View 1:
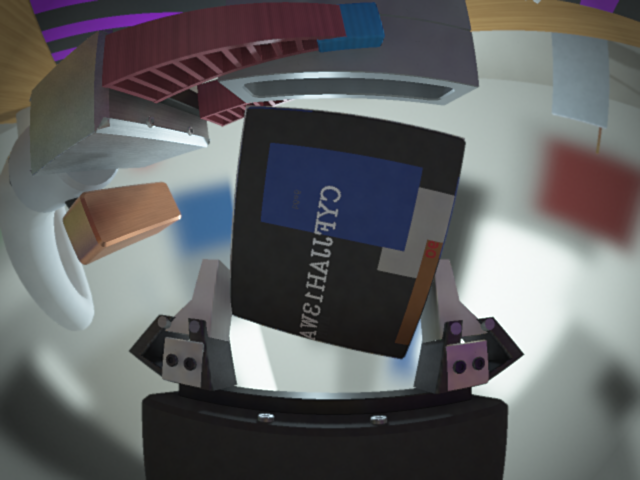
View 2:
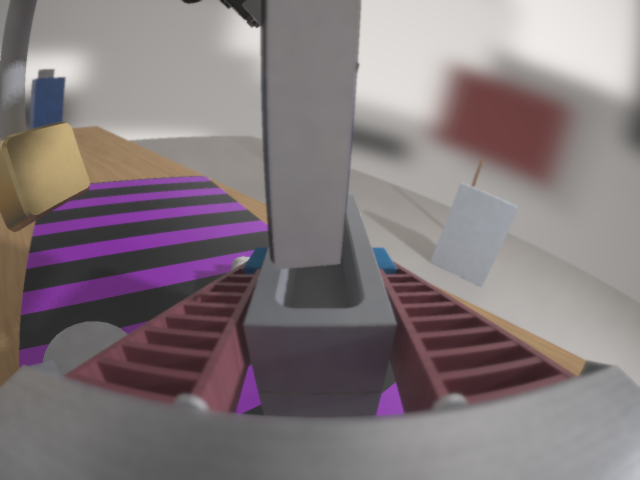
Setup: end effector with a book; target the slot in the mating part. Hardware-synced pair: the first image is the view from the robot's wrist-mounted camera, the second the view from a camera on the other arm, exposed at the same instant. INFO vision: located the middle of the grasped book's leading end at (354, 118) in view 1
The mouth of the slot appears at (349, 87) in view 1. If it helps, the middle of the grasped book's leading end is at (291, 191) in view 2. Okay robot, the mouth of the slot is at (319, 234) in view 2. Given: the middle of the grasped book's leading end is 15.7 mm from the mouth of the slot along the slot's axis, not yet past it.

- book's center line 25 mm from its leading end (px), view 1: (343, 184)
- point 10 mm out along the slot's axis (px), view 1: (350, 109)
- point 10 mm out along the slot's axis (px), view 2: (319, 207)
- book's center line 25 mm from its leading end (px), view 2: (291, 120)
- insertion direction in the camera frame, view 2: [0.00, 0.90, 0.43]
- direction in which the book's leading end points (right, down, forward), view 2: [-0.03, 0.82, 0.57]
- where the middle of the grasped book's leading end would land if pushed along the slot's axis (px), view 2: (293, 233)
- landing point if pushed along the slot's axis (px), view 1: (353, 79)
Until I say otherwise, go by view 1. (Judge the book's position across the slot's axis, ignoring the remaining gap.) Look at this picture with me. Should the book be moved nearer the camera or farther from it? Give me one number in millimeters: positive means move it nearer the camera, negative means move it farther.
-9.7 mm
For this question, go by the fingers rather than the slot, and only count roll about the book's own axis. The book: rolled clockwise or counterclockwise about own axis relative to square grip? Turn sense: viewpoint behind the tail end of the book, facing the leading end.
counterclockwise
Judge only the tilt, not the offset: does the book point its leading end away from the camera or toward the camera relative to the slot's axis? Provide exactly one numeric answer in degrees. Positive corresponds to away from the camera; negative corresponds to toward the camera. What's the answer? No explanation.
-1
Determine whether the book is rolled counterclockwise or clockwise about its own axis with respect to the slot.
counterclockwise
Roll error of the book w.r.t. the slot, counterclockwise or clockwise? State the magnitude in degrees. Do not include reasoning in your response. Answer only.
10° counterclockwise
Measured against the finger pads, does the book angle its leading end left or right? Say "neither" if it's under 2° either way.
right
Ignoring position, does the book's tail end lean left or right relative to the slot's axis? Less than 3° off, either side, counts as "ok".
left
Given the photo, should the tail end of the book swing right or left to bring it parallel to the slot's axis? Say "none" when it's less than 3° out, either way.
right
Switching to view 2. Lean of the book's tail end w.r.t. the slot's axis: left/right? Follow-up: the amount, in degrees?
1° right
